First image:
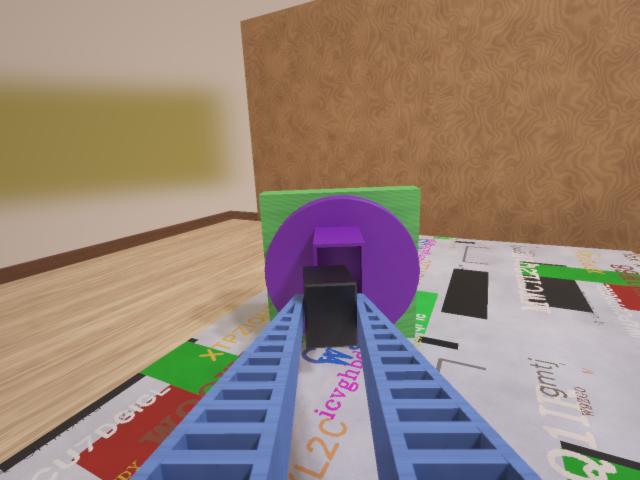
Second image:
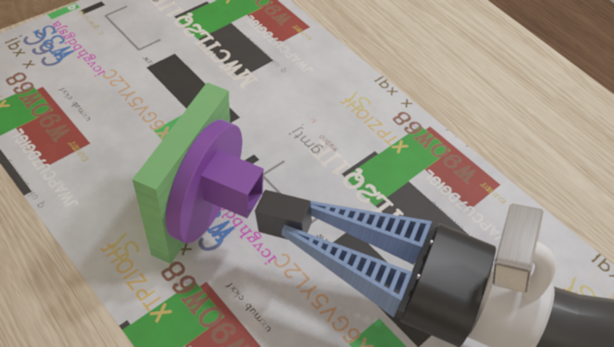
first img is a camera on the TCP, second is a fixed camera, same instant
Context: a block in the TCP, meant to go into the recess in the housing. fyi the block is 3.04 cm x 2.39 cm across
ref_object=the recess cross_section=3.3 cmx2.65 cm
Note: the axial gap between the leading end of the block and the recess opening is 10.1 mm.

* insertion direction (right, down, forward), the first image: [0.02, -0.27, 0.96]
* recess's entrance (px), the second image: (255, 193)
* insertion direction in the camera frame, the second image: [-0.91, -0.37, 0.18]
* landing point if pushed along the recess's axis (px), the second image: (250, 206)
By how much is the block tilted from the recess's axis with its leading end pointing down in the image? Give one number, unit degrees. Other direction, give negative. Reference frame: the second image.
8
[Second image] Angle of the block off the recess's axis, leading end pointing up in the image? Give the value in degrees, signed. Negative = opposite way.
-8
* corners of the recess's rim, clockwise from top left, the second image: (262, 171), (262, 193), (248, 215), (248, 194)
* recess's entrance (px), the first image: (339, 273)
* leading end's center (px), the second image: (261, 210)
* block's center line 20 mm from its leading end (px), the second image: (283, 216)
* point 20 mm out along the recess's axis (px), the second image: (276, 202)
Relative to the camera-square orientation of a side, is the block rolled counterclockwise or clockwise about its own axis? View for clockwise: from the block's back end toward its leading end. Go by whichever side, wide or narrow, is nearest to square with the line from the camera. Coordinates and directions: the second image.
clockwise
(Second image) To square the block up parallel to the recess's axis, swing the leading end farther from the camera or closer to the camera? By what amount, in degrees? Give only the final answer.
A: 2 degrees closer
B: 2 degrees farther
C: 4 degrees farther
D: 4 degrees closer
D
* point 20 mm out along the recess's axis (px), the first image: (340, 286)
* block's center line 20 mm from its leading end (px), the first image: (327, 301)
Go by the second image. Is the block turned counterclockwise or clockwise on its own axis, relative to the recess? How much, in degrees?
1 degree clockwise
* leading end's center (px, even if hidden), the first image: (324, 291)
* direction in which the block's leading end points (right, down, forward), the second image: [-0.94, -0.22, 0.24]
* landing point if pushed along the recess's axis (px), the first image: (324, 284)
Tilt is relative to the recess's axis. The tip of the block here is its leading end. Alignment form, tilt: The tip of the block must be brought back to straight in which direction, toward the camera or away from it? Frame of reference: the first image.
The tip must be brought back 8° toward the camera.
